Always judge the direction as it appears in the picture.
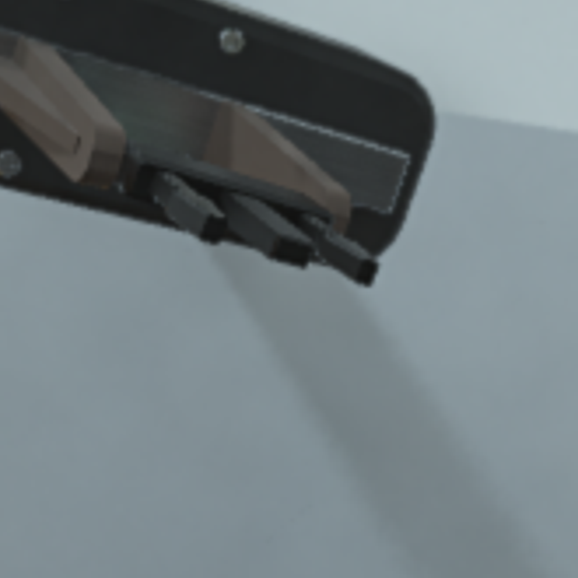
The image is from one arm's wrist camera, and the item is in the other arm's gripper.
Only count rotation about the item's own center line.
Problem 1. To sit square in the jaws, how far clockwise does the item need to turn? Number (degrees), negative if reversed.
-2
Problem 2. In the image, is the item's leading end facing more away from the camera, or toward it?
toward
